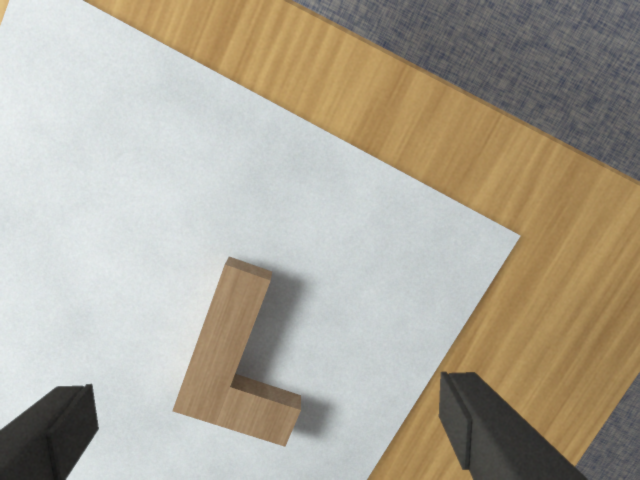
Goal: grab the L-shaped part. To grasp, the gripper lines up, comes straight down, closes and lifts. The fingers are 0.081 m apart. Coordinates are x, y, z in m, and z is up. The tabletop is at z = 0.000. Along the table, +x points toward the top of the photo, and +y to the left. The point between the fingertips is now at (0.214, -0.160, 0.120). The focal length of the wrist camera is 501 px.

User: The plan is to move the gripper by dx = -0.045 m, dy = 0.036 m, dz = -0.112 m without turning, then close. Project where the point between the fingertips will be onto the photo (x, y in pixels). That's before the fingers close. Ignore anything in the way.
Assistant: (210, 355)

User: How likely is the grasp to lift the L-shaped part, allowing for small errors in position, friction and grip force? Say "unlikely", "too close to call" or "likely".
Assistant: likely
